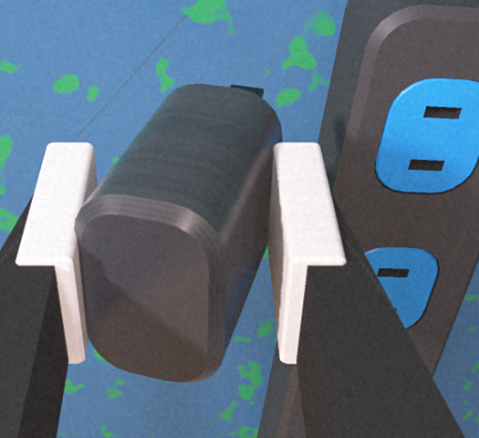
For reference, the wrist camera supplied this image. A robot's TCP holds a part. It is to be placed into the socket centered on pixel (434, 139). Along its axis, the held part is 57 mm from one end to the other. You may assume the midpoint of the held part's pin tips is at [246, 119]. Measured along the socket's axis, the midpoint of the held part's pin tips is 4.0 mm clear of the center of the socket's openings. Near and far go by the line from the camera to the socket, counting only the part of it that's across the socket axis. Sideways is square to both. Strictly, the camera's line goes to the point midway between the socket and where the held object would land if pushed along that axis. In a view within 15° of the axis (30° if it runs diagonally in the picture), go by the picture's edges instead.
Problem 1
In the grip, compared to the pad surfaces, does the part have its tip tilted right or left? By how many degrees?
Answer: 17° right
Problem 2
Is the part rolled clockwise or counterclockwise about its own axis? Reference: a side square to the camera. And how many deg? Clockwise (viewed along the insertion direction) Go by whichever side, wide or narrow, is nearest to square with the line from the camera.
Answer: 23° counterclockwise
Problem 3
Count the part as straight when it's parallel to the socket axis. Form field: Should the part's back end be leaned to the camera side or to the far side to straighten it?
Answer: The back end should be leaned 11° to the far side.
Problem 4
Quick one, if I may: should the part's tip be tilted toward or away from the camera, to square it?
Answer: Toward
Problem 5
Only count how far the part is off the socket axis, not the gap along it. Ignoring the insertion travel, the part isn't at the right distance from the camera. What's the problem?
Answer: It's too close to the camera.
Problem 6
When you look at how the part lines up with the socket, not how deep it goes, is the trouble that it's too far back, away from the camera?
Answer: No
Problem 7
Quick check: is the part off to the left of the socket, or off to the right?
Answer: It's off to the left.
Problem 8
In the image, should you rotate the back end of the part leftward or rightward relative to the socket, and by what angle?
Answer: Rightward, 17°
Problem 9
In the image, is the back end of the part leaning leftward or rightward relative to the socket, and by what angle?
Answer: Leftward, 17°
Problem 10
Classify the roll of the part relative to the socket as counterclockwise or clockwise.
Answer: counterclockwise
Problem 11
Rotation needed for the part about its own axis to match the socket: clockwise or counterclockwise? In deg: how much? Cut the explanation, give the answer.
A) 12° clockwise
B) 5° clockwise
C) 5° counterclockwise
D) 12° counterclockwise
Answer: B
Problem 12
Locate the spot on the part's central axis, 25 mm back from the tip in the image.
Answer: [210, 184]
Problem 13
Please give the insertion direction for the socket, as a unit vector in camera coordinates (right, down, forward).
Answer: [-0.05, -0.60, 0.80]
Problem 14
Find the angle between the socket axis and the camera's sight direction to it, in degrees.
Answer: 37
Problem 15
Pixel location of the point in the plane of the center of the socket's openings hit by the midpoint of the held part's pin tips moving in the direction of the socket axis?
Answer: [244, 109]
